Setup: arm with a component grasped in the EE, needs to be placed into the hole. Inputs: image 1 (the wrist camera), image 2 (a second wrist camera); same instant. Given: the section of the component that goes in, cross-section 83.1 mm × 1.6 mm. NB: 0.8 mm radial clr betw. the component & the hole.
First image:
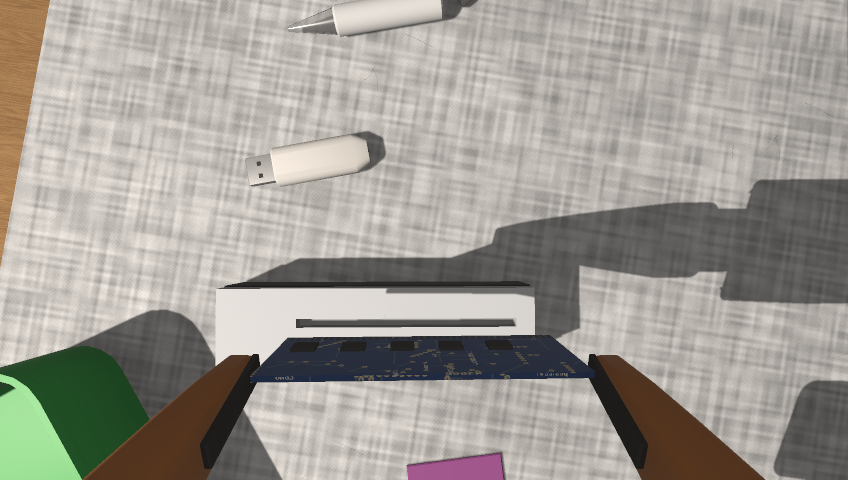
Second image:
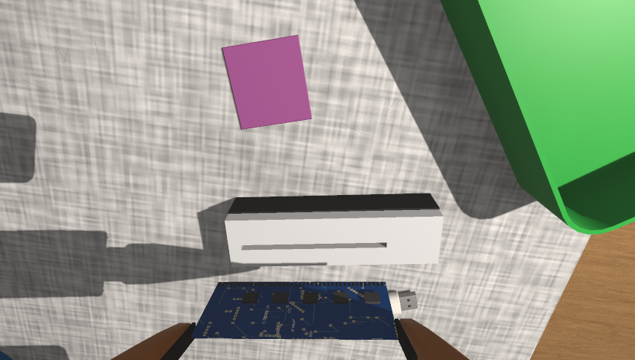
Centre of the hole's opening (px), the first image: (406, 322)
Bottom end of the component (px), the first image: (420, 338)
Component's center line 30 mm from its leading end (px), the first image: (423, 367)
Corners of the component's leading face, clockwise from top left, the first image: (294, 337), (543, 334), (543, 339), (294, 342)
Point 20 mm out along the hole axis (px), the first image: (405, 331)
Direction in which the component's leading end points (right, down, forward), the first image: [-0.04, -0.05, 1.00]
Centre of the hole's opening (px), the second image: (313, 246)
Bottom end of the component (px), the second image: (301, 282)
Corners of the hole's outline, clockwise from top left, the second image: (241, 245), (386, 242), (386, 247), (241, 250)
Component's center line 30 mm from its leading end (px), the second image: (295, 325)
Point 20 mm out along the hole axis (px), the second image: (312, 267)
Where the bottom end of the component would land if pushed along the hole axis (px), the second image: (304, 246)
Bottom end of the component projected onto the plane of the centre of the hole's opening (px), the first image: (419, 322)

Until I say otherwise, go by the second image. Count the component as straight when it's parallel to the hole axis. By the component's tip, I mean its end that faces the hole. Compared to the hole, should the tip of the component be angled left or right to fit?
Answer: Left.

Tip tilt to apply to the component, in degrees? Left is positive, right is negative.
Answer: +2°

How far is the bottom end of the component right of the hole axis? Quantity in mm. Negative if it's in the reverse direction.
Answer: -5.0

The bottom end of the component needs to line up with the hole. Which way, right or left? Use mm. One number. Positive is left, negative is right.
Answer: -5.0

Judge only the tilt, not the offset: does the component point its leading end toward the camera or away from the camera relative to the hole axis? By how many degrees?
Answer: Away, 4°

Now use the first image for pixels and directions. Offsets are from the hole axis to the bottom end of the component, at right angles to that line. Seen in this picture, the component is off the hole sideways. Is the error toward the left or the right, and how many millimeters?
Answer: Toward the right, 5.1 mm

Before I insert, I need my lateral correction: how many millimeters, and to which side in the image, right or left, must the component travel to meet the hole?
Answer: 5.1 mm, left
